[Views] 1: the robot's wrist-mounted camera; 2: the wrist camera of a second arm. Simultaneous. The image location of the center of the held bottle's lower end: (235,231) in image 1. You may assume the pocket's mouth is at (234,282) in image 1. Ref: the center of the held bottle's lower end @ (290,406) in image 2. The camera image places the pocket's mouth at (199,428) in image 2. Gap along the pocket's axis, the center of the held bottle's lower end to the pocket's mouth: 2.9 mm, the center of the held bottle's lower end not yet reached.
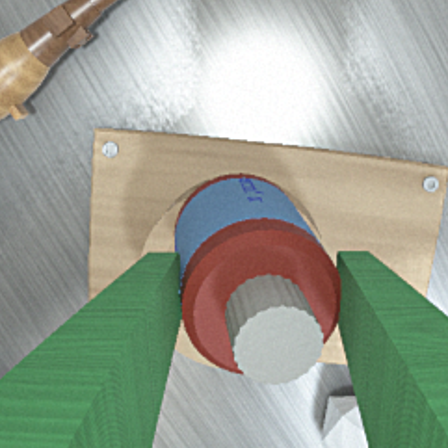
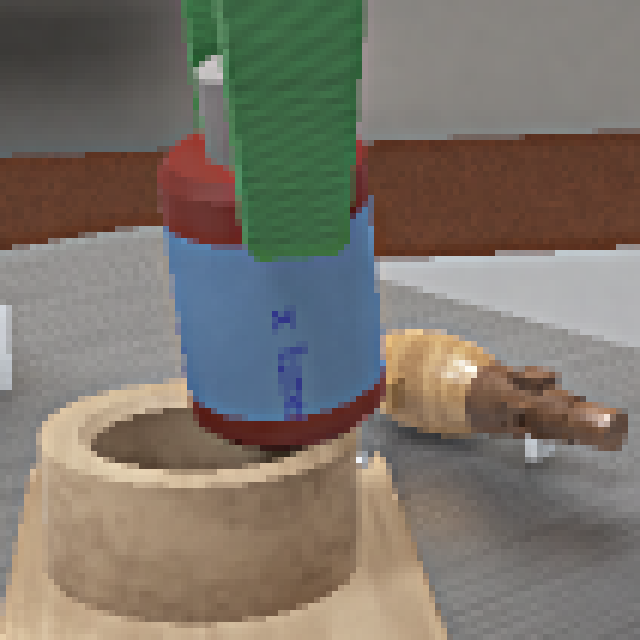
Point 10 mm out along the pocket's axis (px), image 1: (232,295)
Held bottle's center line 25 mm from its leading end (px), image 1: (251,273)
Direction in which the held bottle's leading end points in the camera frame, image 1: [-0.19, -0.45, 0.88]
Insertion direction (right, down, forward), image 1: [-0.02, -0.33, 0.94]
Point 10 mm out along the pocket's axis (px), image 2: (198,365)
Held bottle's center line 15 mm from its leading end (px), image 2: (279,318)
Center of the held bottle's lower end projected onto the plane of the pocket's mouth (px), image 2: (290,424)
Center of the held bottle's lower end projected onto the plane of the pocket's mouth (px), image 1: (236,228)

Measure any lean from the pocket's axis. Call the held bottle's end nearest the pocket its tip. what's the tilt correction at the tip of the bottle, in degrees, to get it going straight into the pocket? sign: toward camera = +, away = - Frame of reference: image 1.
-6.1°

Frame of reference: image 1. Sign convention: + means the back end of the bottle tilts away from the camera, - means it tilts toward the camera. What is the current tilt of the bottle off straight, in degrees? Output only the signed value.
+6.1

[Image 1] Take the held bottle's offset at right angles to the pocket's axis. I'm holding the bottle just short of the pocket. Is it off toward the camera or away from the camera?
It's off toward the camera.

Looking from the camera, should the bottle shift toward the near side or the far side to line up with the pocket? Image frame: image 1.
Far side

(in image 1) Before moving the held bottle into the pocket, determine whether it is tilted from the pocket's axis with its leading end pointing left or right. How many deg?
10.6 degrees left

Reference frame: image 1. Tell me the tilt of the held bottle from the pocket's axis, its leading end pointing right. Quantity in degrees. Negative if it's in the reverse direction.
-10.6

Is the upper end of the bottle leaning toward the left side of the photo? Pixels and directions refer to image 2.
Yes
